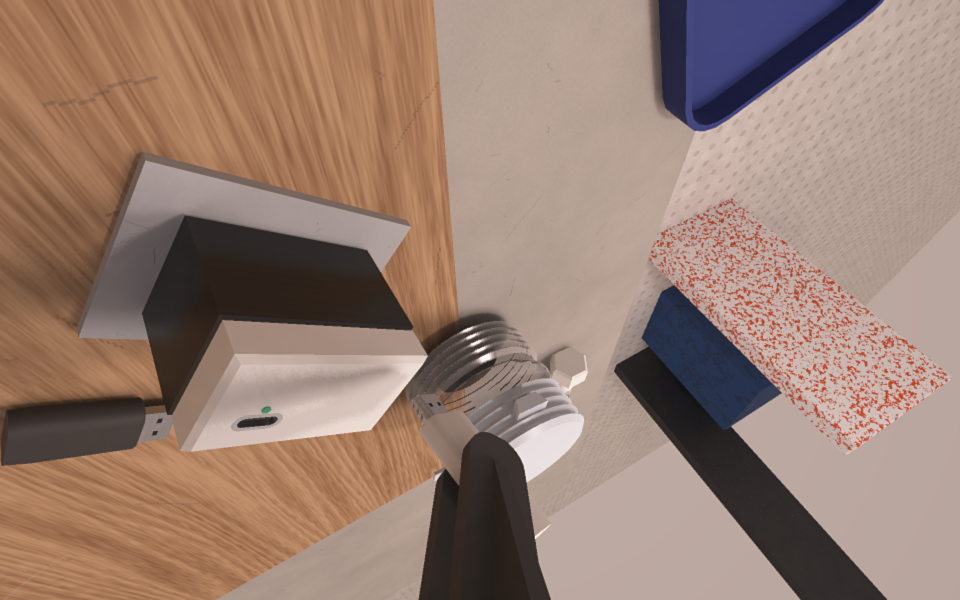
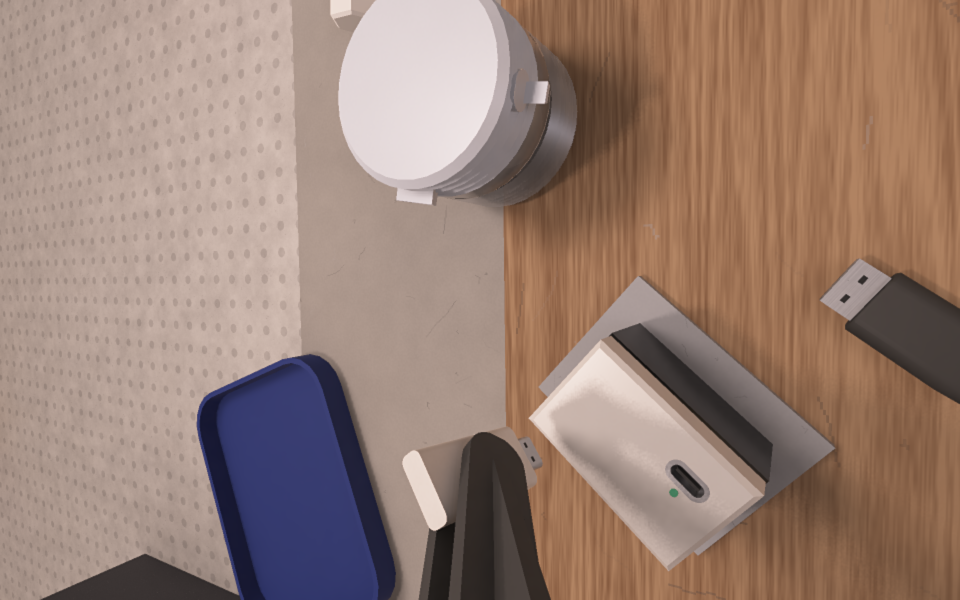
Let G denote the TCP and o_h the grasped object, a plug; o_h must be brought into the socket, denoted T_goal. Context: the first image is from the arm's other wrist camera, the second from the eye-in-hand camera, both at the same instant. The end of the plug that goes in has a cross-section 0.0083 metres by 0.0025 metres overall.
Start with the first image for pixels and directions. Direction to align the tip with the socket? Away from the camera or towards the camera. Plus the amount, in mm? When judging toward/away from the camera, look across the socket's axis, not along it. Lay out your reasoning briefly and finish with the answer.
The first image: tip at (423, 397), socket at (257, 422)
The second image: tip at (533, 451), socket at (687, 481)
Let g be the gap along the axis, d the offset away from the first image's camera, and s the offset to the right in the first image
s ≈ 34.4 mm
In the first image it looks 8.5 mm out along the axis: 0.86 g + 0.5 d - 0.08 s = 8.5
In the second image it looks 12.1 mm out along the axis: 0.37 g - 0.86 d + 0.34 s = 12.1
Solving: g = 10.7 mm, d = 4.1 mm
Answer: 4.1 mm towards
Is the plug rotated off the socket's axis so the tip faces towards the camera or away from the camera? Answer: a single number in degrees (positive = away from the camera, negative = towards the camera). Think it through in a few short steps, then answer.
Tip at (423, 397)
10 mm back along its center line: (448, 430)
If it were straight, that would be at (443, 432)
The difference has a component of 1.4 px away from the camera
At about 1.79 px/mm, that's 1.4 / 1.79 = 0.8 mm
Its back end leans asin(0.8 / 10) = 5° that way, so its tip points towards the camera
Answer: -5
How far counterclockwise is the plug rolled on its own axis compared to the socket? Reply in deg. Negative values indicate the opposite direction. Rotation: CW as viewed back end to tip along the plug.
-11
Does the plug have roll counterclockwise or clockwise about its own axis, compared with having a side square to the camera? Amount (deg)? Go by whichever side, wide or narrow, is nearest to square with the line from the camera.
27 degrees counterclockwise
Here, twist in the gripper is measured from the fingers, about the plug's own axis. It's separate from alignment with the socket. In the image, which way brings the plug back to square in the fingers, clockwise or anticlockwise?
anticlockwise
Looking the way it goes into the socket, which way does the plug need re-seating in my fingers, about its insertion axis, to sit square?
Counterclockwise
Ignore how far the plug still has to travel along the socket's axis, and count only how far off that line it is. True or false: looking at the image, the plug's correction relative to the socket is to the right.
False
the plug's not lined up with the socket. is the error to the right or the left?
to the right
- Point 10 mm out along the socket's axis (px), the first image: (271, 461)
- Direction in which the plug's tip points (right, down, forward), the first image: [-0.62, -0.68, 0.40]
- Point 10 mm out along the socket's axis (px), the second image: (679, 496)
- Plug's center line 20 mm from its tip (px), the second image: (483, 468)
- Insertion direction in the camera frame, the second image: [0.50, -0.05, 0.87]
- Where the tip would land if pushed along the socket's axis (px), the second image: (549, 440)
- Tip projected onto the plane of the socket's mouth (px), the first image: (403, 362)
